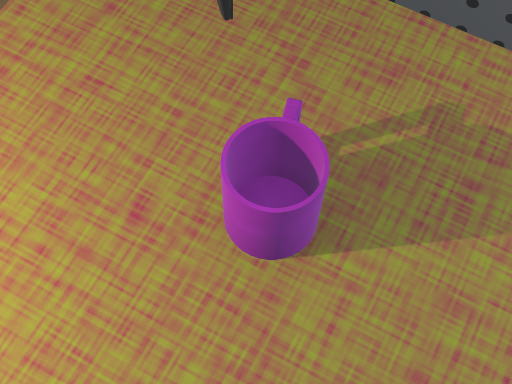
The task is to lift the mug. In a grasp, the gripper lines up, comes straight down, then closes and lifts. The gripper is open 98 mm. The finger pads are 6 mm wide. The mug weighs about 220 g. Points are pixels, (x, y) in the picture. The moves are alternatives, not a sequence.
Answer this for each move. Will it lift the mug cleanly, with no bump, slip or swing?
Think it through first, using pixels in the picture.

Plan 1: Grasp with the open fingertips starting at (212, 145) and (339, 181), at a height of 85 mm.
Way in: clear.
The fingers overlap it by 7 mm from their tips.
Width at the pads: 77 mm
Once gripped, the pads press on it head-on.
Weight: about 220 g
Center of mass: (274, 188), 6 mm horizontally from the middle of where it's gripped
The pads can hold that.
Answer: Yes

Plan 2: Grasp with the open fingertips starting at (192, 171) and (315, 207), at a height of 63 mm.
Way in: a finger hits the mug at (321, 186).
Answer: No
